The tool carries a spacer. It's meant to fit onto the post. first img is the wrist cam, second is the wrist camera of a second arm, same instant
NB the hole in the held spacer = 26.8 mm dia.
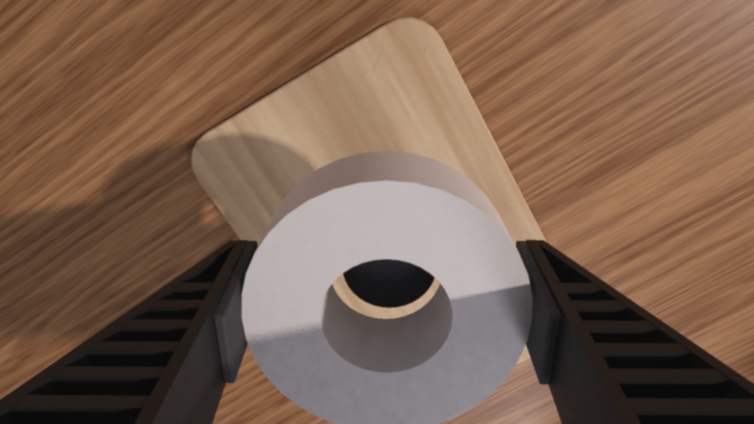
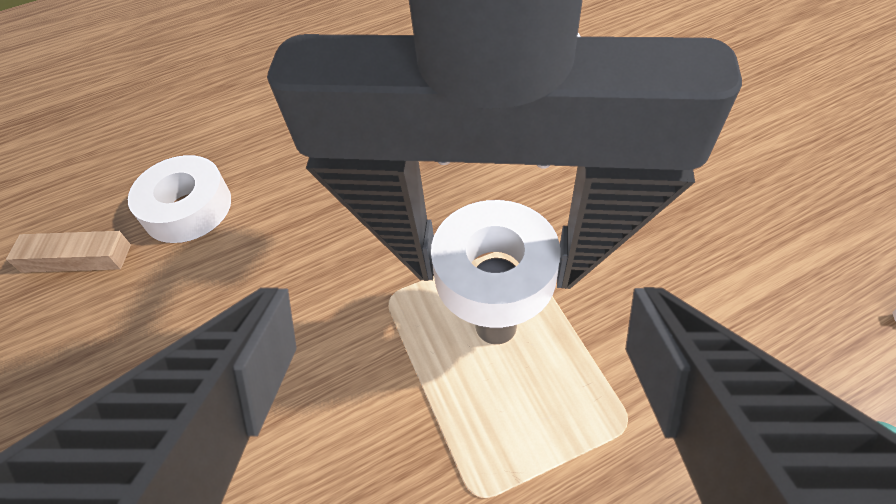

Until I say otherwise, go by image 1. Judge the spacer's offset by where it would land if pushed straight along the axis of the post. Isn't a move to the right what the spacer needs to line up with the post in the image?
Yes
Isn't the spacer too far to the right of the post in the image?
No
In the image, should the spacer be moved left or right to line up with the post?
Right
